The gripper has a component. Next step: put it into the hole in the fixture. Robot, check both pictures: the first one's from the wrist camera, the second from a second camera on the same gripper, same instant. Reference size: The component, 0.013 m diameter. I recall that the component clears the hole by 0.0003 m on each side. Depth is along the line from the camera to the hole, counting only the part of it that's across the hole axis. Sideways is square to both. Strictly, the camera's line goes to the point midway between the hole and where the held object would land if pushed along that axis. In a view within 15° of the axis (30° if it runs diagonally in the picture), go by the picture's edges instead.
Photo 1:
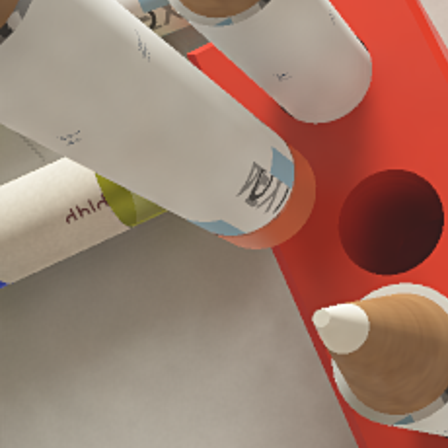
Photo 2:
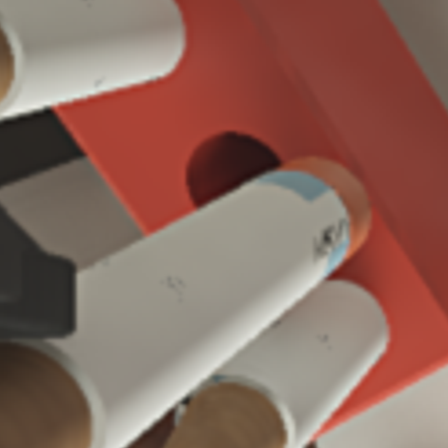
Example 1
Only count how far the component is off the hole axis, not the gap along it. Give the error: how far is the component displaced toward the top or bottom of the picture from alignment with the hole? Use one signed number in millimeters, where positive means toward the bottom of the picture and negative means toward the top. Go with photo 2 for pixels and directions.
+7.5 mm
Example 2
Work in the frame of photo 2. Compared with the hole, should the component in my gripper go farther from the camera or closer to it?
It should go farther from the camera.
